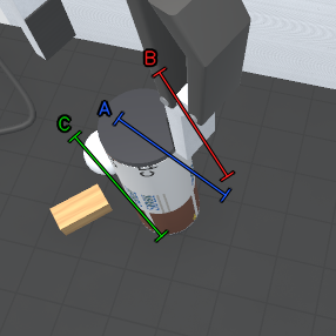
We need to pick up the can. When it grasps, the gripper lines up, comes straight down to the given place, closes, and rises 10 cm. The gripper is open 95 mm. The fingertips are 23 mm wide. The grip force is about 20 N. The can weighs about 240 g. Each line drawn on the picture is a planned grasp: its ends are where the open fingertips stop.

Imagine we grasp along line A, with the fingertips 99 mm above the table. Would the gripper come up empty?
No.
